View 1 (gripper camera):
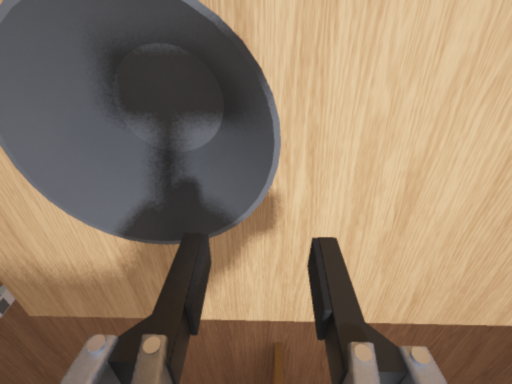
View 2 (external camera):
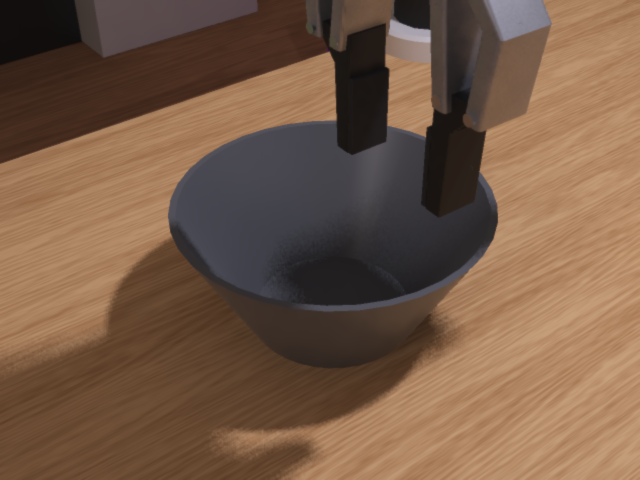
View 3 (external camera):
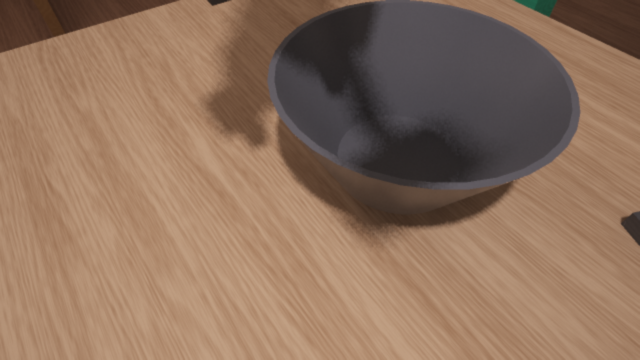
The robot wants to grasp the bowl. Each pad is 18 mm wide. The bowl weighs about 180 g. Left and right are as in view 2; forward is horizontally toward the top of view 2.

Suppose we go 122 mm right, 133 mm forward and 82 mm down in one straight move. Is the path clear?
Yes.
